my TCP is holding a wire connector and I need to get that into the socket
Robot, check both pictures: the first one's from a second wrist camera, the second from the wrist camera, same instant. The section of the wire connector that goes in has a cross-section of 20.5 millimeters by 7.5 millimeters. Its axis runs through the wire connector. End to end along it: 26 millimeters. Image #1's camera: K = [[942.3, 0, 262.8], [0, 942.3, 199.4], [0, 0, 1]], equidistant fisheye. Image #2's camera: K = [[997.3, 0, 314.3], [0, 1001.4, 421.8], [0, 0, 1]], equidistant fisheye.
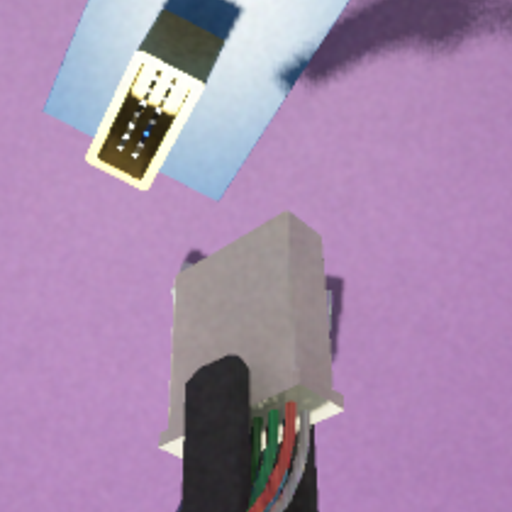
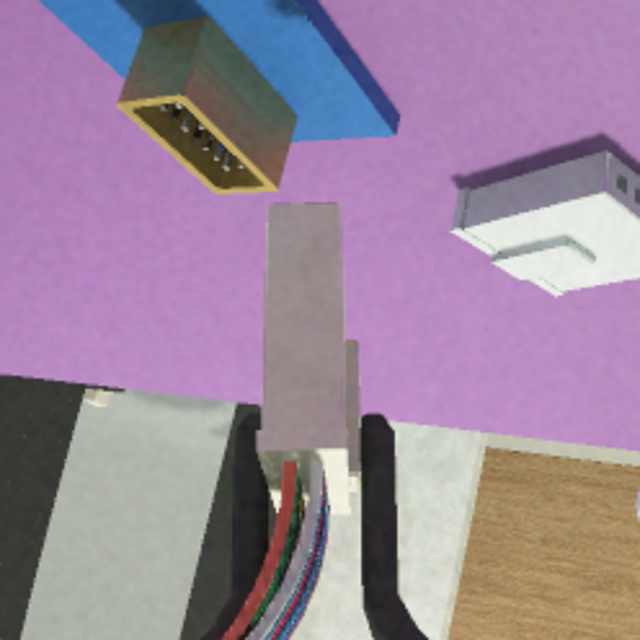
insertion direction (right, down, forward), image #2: [0.22, -0.95, 0.22]
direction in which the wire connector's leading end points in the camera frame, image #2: [0.00, -0.94, 0.35]
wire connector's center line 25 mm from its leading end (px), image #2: [308, 471]
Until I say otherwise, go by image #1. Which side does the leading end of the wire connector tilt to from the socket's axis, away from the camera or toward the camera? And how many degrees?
toward, 1°
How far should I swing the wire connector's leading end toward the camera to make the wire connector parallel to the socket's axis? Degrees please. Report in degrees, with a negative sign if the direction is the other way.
-1
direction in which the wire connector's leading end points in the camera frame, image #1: [-0.02, -0.73, 0.68]
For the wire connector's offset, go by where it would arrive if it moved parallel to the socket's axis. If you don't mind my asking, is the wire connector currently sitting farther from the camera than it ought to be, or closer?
farther
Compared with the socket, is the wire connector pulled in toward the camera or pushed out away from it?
Pushed out
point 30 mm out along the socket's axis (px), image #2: [135, 370]
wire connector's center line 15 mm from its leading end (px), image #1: [247, 349]
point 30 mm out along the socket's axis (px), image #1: [67, 269]
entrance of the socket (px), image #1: [141, 124]
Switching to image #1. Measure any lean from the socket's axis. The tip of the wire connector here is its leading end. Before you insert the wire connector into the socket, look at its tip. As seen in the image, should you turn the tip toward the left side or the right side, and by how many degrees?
The right side, 14 degrees
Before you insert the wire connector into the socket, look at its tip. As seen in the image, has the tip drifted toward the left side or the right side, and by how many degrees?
The left side, 14 degrees
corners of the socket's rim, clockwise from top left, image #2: [129, 108], [180, 101], [266, 186], [218, 189]
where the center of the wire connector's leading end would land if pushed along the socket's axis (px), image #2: [338, 132]
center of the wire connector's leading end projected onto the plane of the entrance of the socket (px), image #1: [270, 183]
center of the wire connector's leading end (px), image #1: [246, 256]
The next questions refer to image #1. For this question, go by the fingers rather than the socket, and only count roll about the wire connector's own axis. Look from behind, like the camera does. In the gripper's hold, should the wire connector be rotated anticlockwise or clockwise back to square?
It should be rotated clockwise by 3 degrees.
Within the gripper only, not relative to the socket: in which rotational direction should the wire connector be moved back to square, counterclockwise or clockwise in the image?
Clockwise
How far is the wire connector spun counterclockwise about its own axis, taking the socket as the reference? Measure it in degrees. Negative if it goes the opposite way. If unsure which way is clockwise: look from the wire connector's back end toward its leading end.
-24
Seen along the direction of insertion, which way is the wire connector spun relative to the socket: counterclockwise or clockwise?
It's spun clockwise.
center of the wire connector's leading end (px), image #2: [309, 252]
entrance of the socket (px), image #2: [200, 148]
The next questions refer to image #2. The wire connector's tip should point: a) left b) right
b
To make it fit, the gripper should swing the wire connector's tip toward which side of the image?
Right
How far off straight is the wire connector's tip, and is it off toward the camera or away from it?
9°, away from the camera
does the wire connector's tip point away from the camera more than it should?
yes
